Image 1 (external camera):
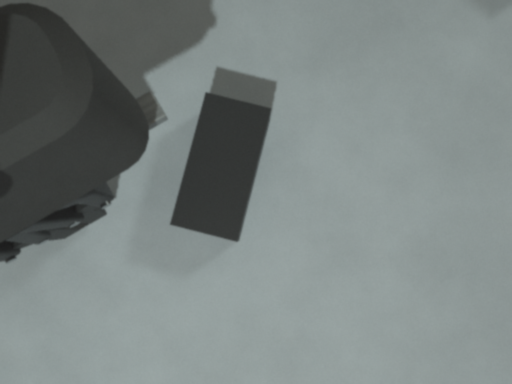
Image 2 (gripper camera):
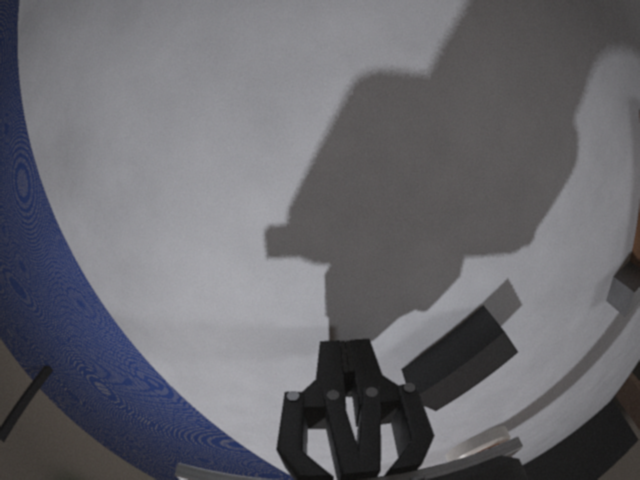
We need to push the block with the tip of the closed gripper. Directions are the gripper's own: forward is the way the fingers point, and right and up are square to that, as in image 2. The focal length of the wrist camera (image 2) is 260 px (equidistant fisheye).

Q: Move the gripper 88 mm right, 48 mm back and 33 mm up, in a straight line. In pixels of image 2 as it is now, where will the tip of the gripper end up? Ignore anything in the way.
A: (567, 345)

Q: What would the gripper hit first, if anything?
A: Nothing

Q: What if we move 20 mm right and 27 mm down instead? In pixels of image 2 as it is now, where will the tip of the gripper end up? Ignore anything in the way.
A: (377, 382)

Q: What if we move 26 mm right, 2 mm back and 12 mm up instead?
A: (398, 337)
